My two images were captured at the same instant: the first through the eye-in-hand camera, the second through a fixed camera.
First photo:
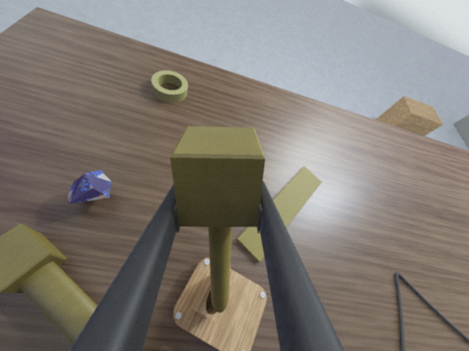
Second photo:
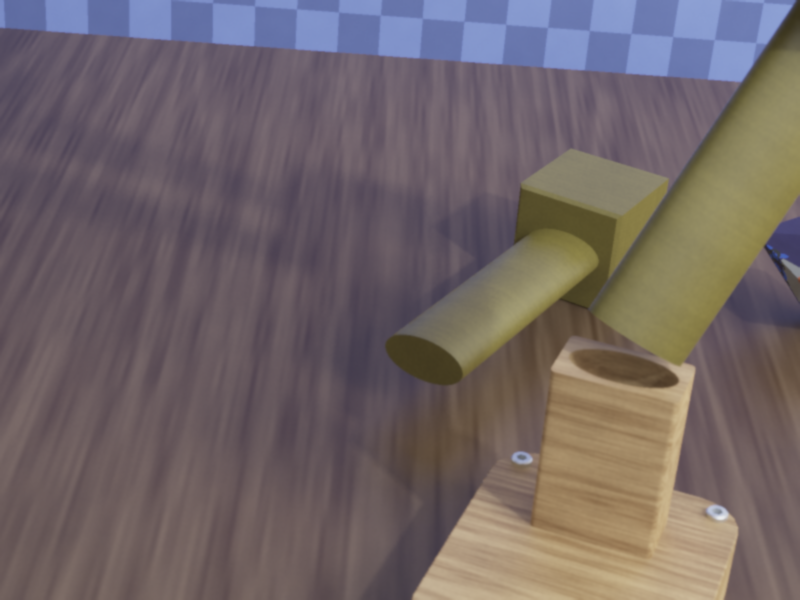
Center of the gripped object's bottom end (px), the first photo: [220, 294]
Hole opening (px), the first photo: [217, 296]
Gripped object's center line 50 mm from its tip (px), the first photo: [220, 240]
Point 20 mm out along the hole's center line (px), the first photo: [223, 296]
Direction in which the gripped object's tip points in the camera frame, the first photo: [-0.03, 0.86, 0.51]
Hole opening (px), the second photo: [623, 368]
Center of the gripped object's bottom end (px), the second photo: [634, 338]
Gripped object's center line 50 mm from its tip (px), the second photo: [779, 125]
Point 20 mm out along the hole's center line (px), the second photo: [637, 281]
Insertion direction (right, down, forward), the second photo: [-0.07, 0.87, 0.49]
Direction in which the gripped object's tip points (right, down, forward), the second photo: [-0.53, 0.83, 0.18]
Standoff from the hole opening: 7.5 mm
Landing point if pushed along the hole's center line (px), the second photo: [629, 369]
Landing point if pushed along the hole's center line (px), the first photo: [217, 294]

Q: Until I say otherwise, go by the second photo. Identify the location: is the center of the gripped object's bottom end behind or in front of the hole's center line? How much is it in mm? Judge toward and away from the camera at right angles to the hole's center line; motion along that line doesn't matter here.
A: In front, 0.2 mm

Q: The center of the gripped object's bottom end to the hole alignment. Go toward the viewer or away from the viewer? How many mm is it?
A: Away, 0.2 mm

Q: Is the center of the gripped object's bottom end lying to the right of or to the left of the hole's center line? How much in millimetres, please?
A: Right, 1.2 mm

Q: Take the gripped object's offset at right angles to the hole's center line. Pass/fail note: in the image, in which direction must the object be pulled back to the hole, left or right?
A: Left

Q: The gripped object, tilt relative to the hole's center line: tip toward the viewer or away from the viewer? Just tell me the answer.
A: Toward

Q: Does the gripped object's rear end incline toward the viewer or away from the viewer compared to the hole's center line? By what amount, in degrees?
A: Away, 22.0°

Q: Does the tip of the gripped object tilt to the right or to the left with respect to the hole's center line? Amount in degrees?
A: Left, 24.6°

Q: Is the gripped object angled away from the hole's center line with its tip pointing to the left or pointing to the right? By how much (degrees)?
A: Left, 24.6°

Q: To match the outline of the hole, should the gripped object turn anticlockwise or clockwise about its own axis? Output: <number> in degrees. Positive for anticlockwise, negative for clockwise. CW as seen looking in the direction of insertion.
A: -23.0

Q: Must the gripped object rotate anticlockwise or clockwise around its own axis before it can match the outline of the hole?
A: Clockwise

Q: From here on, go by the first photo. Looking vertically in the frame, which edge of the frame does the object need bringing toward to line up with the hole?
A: The bottom edge

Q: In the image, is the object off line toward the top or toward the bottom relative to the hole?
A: Toward the top
